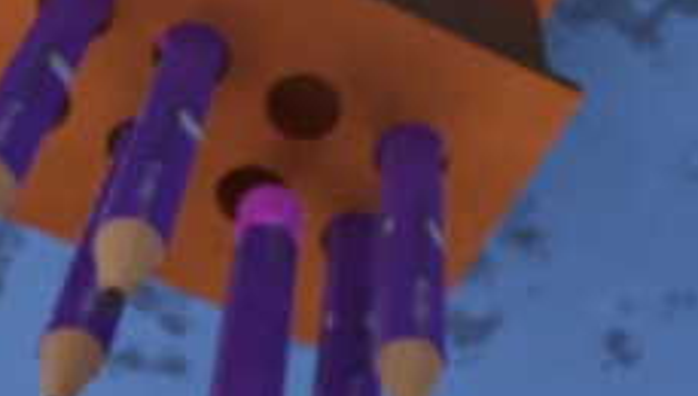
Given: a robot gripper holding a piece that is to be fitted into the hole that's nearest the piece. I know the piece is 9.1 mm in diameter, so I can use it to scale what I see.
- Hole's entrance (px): [252, 196]
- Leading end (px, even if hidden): [271, 208]
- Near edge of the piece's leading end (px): [275, 188]
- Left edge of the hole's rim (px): [214, 189]
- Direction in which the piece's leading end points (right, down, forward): [0.01, -0.41, 0.91]
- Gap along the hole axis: 7.7 mm
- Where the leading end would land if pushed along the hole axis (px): [276, 178]
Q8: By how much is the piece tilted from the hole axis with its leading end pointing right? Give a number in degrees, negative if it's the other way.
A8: -1
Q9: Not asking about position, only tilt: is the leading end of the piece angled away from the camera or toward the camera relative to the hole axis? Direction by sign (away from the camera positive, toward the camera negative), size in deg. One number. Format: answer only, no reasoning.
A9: 1
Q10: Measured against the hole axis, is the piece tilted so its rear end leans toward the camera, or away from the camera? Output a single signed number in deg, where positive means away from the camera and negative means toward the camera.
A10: -1
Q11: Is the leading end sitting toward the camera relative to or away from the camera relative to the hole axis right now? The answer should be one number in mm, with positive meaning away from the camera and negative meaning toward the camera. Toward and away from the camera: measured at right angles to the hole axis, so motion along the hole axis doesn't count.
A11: -4.0
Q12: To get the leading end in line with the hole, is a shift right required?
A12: No
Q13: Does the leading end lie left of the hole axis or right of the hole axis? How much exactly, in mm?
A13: Right, 3.1 mm
